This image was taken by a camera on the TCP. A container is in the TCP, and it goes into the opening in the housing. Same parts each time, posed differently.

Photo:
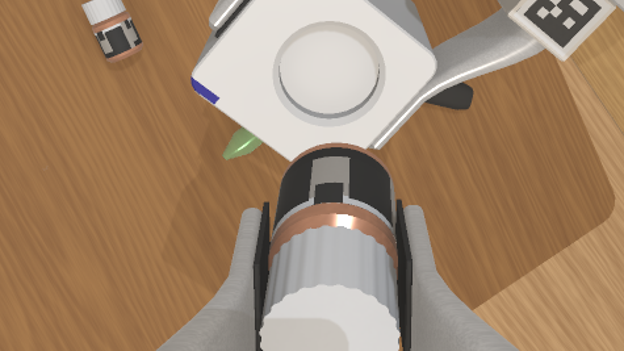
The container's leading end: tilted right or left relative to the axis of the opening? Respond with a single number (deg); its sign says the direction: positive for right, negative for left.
+2
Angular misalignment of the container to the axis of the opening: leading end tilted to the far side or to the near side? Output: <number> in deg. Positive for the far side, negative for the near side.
-6
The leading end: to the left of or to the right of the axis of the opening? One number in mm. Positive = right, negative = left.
+1.5
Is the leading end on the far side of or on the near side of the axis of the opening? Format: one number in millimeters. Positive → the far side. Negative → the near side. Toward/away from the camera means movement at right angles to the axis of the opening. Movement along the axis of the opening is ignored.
+10.2
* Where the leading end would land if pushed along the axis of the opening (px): (336, 117)

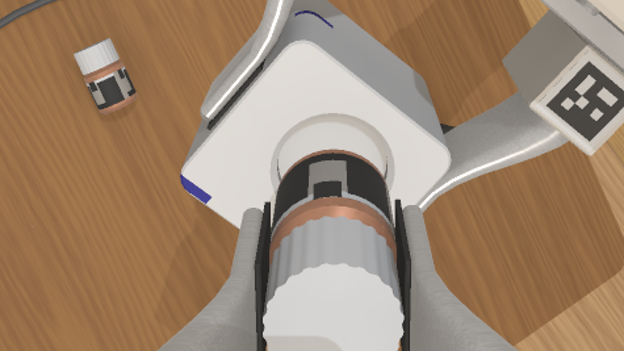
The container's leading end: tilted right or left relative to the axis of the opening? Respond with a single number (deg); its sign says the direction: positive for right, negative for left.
0
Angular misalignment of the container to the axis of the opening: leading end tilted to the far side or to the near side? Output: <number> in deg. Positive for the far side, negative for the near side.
0
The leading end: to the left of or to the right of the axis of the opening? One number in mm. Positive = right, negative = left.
0.0
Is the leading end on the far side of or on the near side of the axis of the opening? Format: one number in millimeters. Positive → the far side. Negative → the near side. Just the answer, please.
0.0
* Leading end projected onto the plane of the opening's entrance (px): (332, 171)

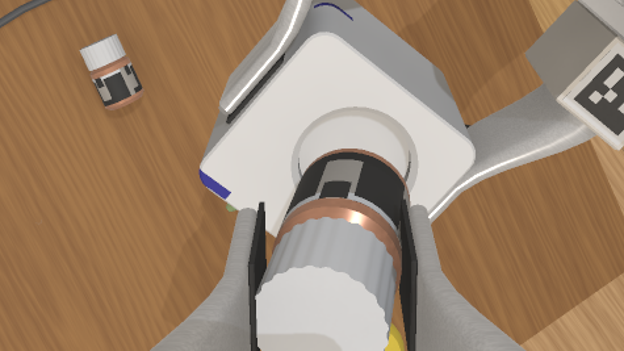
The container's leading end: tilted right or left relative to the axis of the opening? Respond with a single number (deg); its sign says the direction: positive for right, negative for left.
+10
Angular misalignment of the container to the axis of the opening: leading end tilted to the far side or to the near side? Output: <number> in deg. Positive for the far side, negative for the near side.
-1
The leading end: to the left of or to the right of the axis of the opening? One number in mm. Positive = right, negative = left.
-0.3
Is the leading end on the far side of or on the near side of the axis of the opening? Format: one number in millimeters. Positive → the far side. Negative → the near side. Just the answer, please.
+2.1
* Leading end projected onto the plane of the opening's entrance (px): (354, 176)

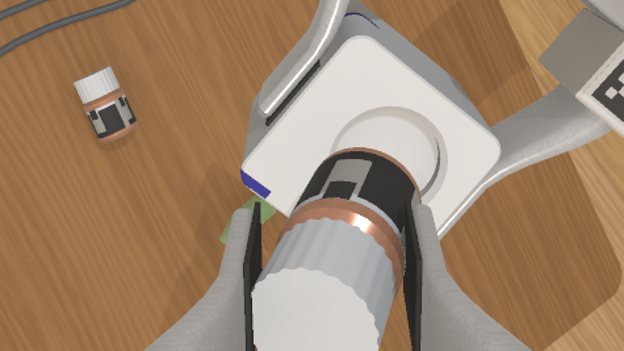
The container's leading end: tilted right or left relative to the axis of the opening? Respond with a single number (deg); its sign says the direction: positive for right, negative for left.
+20
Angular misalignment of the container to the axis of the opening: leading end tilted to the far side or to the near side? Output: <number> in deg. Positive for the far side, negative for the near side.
-1
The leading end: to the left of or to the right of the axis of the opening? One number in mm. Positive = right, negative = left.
-5.3
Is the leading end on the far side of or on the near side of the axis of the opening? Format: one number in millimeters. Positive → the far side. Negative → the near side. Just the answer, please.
-2.2
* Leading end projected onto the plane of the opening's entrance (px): (361, 160)

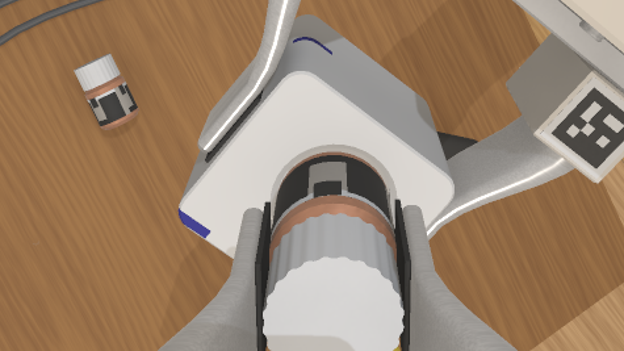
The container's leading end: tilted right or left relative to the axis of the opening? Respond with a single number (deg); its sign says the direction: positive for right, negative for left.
0
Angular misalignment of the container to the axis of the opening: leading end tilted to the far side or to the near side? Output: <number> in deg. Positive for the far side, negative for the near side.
+2
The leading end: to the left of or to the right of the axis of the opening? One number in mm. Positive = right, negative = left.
-0.2
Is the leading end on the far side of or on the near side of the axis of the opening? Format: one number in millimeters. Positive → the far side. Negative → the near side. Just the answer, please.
-3.8
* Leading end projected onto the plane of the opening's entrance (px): (332, 185)

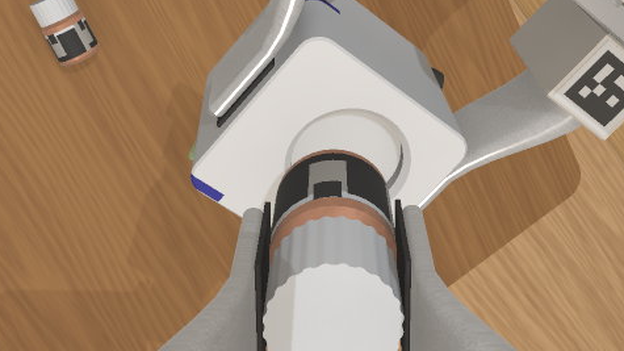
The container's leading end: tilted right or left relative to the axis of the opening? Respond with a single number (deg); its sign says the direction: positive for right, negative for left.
+4
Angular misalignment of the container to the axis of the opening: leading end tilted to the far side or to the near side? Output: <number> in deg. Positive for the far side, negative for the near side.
+7
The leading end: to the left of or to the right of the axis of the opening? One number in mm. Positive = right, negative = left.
-3.8
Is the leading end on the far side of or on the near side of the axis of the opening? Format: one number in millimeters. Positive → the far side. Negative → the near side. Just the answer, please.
+1.4
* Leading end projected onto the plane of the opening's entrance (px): (329, 174)
